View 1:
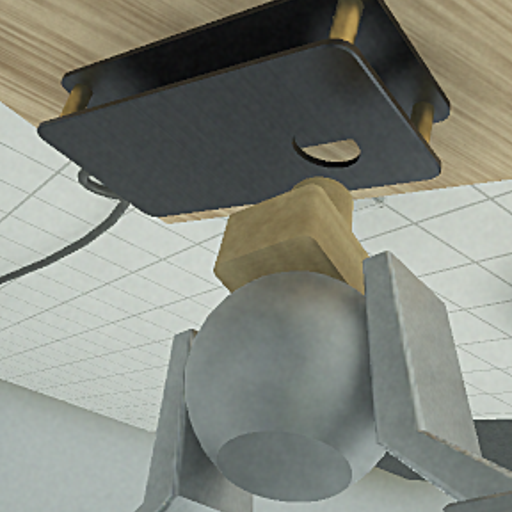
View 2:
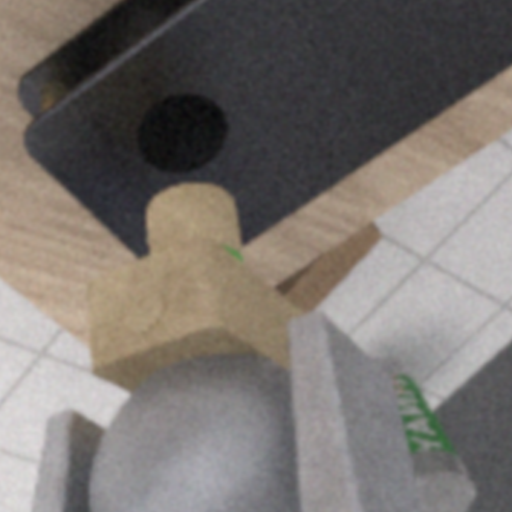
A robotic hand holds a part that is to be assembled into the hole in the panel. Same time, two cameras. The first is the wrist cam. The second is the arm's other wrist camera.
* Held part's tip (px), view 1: (320, 201)
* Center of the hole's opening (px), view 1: (325, 148)
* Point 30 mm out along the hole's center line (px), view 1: (293, 275)
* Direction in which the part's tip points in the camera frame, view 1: [0.11, -0.64, 0.76]
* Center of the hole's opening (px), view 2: (182, 134)
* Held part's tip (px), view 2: (190, 208)
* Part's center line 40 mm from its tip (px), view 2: (223, 470)
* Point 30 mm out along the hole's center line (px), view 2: (228, 248)
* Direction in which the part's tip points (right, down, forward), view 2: [-0.12, -0.85, 0.52]
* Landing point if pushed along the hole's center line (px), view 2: (171, 155)
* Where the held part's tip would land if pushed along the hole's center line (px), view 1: (335, 140)
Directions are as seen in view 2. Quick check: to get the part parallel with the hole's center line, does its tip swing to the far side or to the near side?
Far side
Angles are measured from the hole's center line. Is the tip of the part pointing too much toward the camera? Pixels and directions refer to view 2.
Yes
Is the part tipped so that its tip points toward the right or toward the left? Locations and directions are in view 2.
Its tip points toward the right.
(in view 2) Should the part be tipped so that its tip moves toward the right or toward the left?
Its tip should move toward the left.
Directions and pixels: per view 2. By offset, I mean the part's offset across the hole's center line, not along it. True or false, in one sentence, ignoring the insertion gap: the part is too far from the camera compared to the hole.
True, it is too far from the camera.
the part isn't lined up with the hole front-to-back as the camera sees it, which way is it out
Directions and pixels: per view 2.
back, away from the camera
